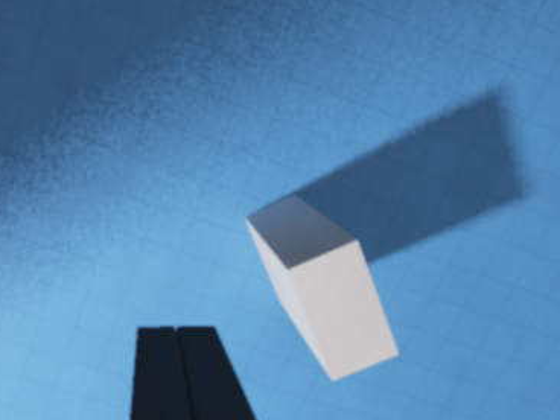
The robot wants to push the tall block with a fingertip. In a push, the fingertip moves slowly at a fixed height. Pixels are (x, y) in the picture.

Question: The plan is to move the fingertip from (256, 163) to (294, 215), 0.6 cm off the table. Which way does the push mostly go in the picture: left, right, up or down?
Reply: down

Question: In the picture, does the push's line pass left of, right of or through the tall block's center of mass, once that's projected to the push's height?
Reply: Right of it

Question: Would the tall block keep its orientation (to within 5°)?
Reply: No.
